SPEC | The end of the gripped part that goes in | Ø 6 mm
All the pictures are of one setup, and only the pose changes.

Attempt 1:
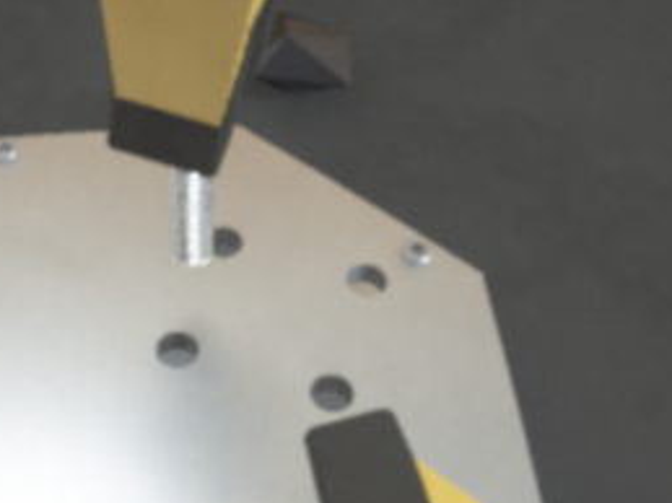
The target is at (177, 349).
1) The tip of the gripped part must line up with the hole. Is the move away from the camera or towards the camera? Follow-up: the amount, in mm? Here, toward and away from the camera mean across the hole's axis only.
9.8 mm towards
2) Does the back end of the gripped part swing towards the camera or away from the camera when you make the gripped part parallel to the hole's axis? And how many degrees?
0.0°
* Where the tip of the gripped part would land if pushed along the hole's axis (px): (191, 298)
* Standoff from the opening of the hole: 10.8 mm

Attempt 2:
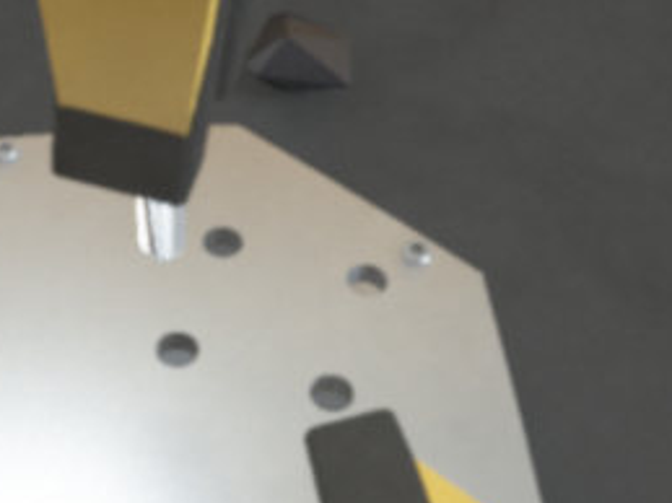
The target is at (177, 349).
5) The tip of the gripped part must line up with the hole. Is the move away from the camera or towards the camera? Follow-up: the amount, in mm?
0.9 mm away
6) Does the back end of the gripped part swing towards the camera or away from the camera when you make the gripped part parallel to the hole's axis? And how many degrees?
12.1° away
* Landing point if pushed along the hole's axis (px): (165, 354)
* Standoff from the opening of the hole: 25.2 mm

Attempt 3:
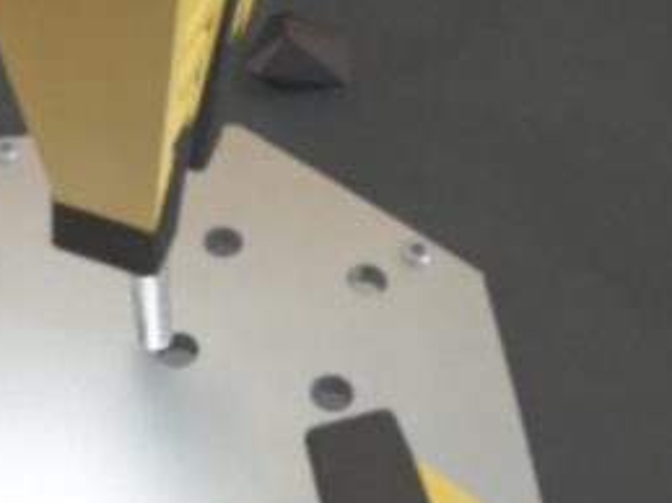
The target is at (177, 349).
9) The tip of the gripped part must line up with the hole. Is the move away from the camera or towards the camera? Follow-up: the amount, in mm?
1.1 mm towards
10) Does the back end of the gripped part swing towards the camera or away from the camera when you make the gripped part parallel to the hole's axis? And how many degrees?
0.8° towards
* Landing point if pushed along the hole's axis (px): (153, 343)
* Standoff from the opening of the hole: 2.1 mm

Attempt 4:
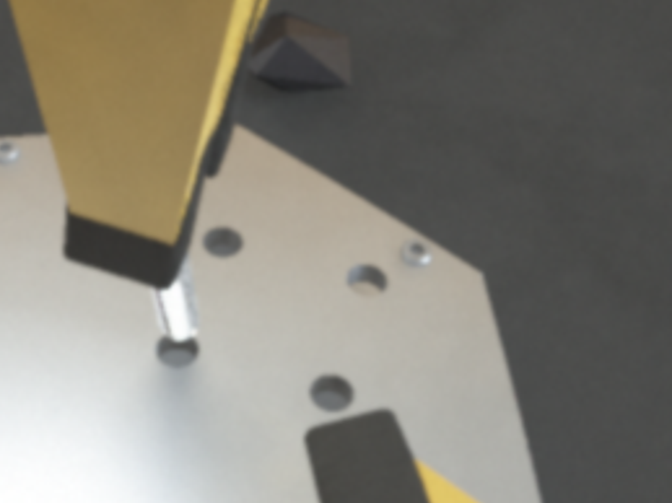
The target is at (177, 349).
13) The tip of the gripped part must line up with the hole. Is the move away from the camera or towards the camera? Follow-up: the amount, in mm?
1.7 mm towards
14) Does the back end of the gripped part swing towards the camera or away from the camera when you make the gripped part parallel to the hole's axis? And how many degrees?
4.4° away
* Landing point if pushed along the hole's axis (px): (179, 340)
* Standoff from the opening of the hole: 4.2 mm

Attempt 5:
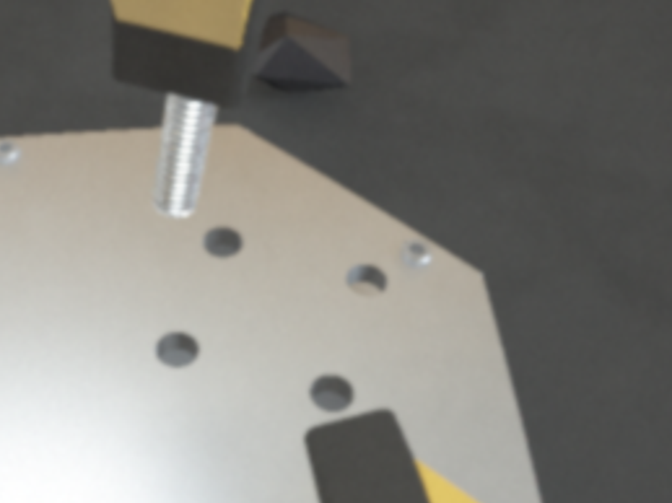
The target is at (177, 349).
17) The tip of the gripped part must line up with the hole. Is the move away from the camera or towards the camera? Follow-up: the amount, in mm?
2.1 mm towards
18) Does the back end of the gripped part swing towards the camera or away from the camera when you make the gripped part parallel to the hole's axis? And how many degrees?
1.9° away
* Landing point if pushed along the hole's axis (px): (175, 338)
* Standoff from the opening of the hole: 29.9 mm

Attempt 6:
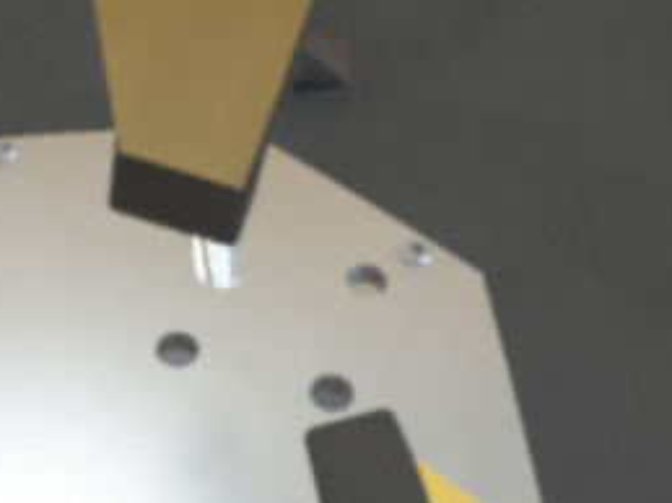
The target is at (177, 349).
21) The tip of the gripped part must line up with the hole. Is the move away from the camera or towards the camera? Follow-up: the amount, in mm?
2.5 mm away
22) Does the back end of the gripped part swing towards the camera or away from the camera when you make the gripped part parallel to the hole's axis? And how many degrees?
10.0° away
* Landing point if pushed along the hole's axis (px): (216, 363)
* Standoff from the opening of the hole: 21.2 mm

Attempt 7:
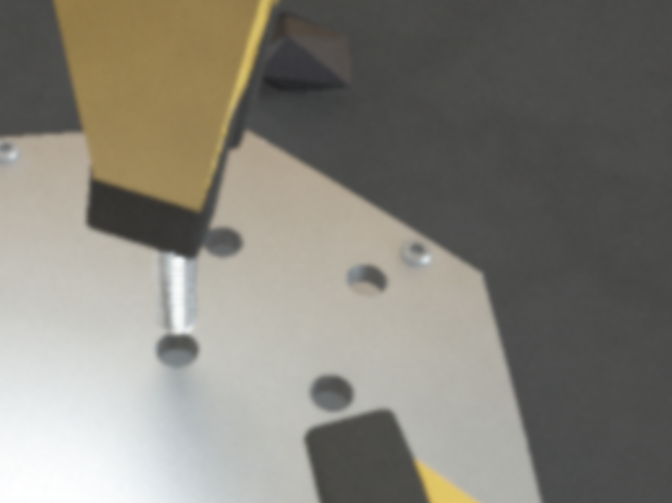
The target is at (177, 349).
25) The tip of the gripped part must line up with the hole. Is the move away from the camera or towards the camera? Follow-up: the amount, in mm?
0.0 mm
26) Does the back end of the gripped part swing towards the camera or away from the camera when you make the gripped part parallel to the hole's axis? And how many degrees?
0.0°
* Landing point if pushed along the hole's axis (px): (177, 349)
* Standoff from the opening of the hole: 7.5 mm

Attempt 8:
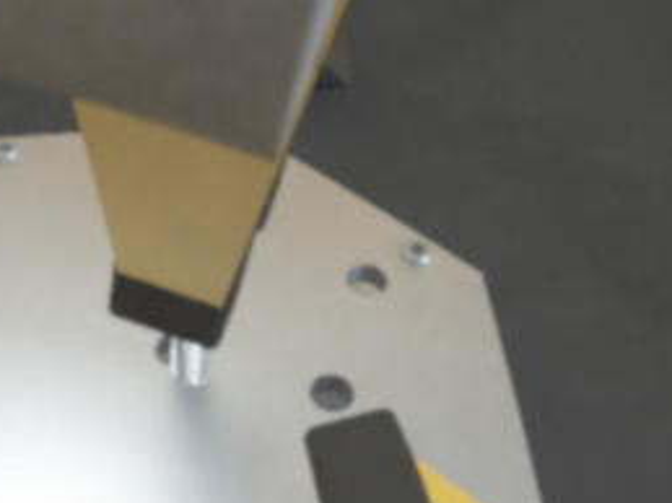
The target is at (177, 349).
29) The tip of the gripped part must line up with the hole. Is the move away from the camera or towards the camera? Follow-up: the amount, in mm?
4.0 mm away
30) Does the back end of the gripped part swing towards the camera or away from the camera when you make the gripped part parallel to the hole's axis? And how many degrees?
4.9° away
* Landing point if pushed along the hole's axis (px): (191, 371)
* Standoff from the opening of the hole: 0.4 mm
